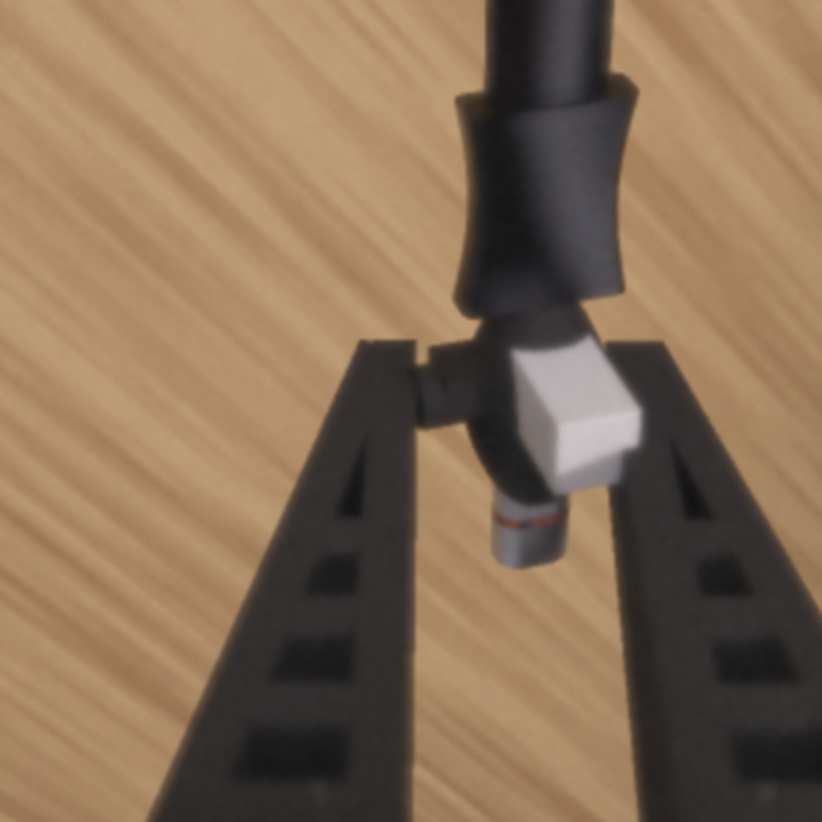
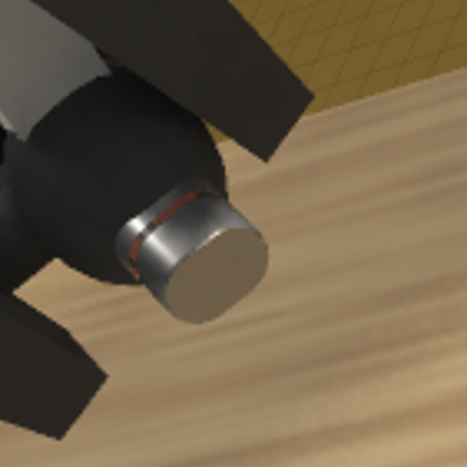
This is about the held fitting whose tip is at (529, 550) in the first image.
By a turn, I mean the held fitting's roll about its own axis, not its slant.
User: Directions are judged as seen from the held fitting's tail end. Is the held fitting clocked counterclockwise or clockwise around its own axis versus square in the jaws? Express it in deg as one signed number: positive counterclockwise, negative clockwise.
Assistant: 17.6
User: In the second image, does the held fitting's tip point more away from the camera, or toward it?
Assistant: toward
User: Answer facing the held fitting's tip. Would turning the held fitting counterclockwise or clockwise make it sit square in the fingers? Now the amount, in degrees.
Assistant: counterclockwise, 17.6°
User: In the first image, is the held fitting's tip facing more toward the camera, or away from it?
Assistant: away
